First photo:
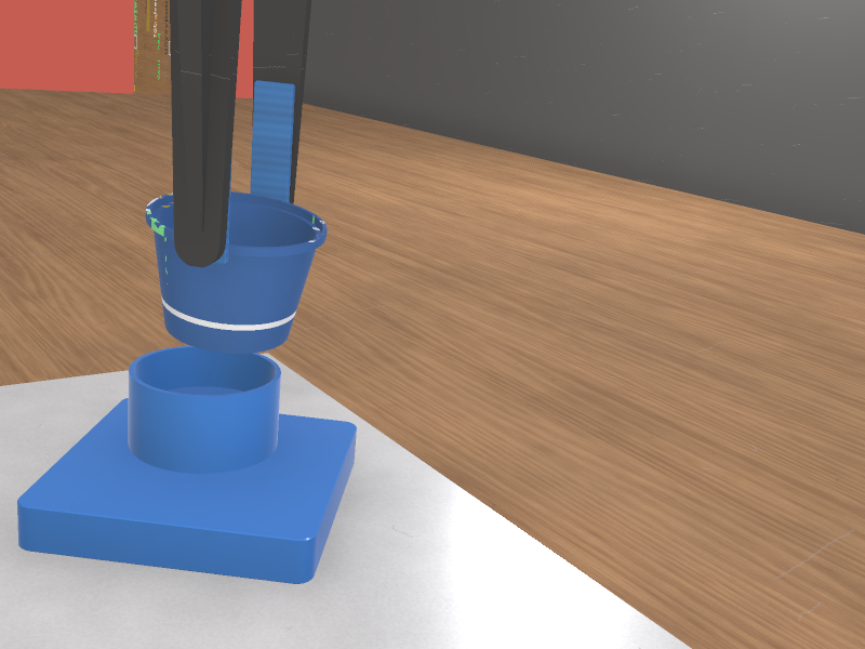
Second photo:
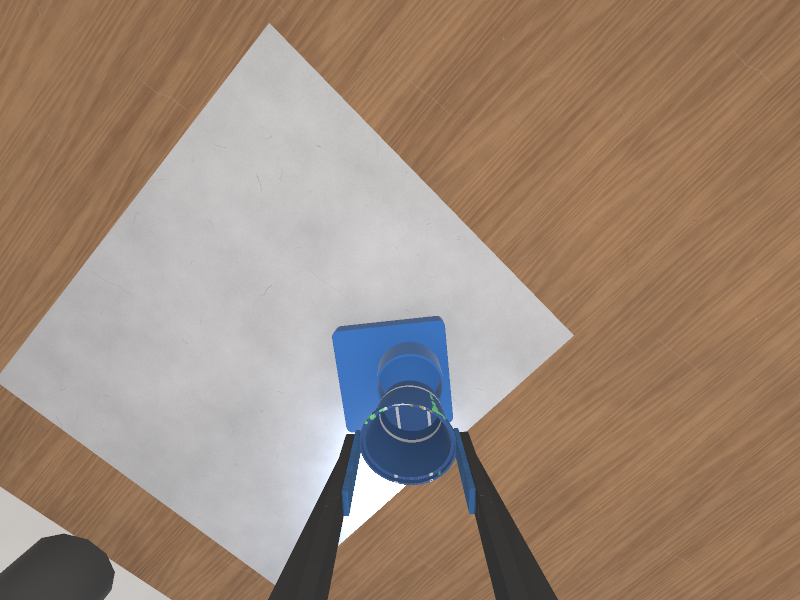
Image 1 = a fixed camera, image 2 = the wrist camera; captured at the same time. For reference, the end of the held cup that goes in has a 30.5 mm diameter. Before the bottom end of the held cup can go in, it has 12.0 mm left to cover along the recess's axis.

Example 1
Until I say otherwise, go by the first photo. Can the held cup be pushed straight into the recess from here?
Not yet. Swing the held cup's tail end 3° left and 6° away from the camera, pivoting on its leading end. Shift the held cup 5.0 mm left and 1.7 mm away from the camera. Then push it straight in.
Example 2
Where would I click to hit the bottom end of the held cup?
(227, 327)
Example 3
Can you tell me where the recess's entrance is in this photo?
(206, 369)
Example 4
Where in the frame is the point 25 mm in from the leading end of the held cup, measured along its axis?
(237, 232)
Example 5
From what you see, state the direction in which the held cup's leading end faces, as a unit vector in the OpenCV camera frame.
[-0.17, 0.91, 0.38]
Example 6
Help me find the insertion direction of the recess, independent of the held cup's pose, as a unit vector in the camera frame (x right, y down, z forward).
[-0.09, 0.95, 0.29]
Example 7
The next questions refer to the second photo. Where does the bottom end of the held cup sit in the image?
(411, 406)
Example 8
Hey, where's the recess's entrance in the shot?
(410, 386)
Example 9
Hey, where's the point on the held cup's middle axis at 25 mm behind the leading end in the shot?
(408, 440)
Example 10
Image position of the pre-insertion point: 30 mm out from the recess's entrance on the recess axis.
(411, 416)
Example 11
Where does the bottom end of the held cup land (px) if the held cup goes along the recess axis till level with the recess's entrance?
(410, 395)
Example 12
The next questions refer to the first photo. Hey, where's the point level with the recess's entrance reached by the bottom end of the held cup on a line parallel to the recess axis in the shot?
(226, 372)
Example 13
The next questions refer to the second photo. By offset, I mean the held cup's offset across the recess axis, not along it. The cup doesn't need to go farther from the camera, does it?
No, it doesn't.
